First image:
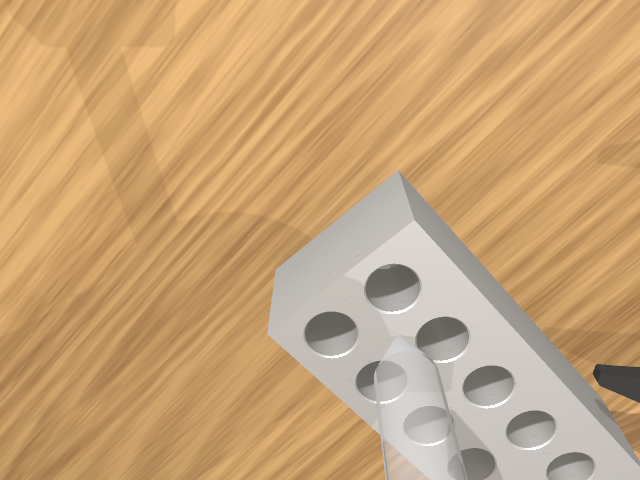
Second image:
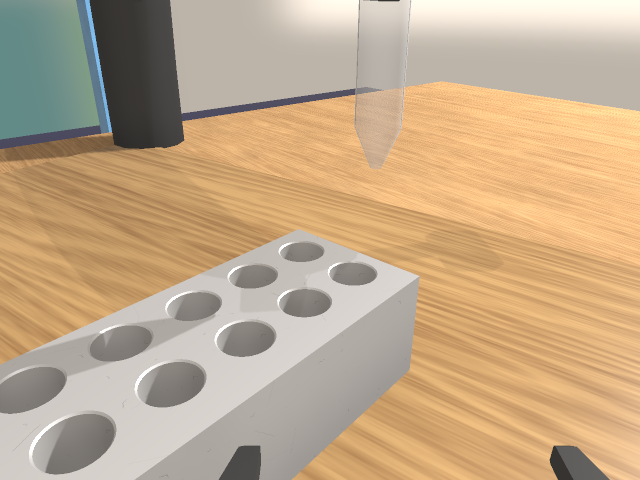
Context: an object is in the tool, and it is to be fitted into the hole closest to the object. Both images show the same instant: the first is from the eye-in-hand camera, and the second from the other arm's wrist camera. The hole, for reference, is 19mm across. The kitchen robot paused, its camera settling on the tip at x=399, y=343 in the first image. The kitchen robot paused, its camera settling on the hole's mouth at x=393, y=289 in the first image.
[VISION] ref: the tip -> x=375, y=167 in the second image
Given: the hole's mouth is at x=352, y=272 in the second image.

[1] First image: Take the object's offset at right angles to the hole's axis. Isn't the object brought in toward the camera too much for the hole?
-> Yes
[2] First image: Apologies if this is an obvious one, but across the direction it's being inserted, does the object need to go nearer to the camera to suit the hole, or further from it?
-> further
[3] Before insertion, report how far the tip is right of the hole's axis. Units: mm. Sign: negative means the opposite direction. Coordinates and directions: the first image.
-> -1
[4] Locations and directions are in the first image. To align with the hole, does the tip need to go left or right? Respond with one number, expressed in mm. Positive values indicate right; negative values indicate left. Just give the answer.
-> 1
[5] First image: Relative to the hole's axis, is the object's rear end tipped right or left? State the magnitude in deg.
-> 0°
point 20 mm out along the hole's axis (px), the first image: x=399, y=321
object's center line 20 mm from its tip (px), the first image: x=408, y=389
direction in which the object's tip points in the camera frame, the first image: [0.00, -0.44, 0.90]
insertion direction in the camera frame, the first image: [0.00, -0.44, 0.90]
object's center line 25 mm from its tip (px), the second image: x=379, y=99
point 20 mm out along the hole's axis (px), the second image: x=354, y=227
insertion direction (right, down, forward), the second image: [0.00, 0.90, 0.44]
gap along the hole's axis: 43 mm
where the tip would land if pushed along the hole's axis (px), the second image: x=370, y=268
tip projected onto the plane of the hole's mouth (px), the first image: x=385, y=269
